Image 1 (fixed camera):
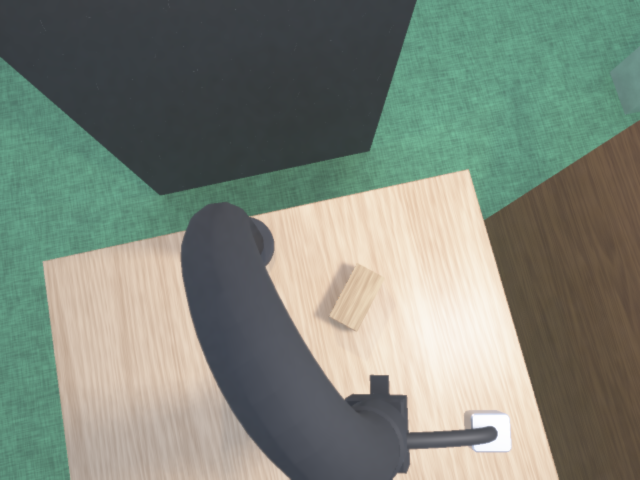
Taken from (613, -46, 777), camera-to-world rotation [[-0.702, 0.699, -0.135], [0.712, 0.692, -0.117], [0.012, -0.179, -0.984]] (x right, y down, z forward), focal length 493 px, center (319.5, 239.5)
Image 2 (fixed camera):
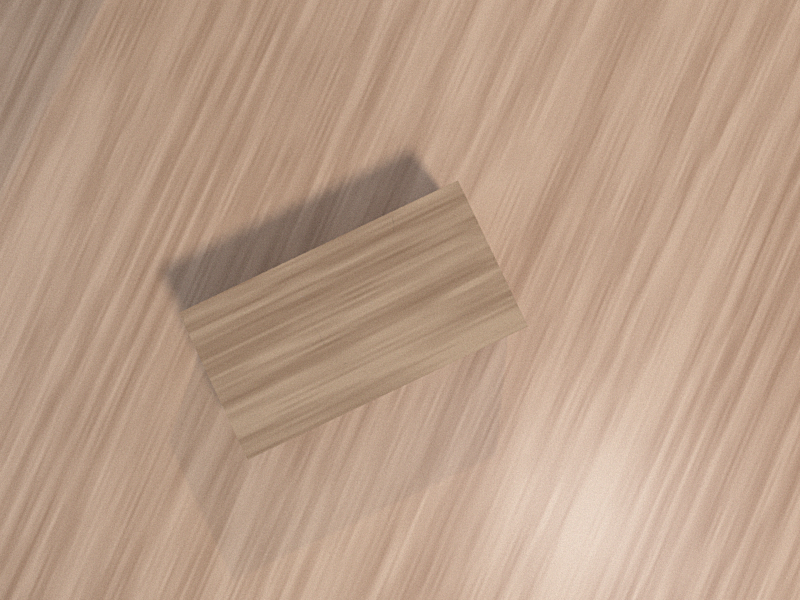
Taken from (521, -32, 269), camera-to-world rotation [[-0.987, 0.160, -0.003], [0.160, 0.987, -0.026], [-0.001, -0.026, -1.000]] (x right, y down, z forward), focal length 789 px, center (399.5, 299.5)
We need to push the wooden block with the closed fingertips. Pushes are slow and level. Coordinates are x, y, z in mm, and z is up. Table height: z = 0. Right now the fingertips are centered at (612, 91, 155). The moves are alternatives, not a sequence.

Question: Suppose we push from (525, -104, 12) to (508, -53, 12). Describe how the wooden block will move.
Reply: It slides, and turns clockwise by about 15° (seen from above).

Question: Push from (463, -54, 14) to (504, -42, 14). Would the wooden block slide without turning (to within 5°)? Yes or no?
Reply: Yes
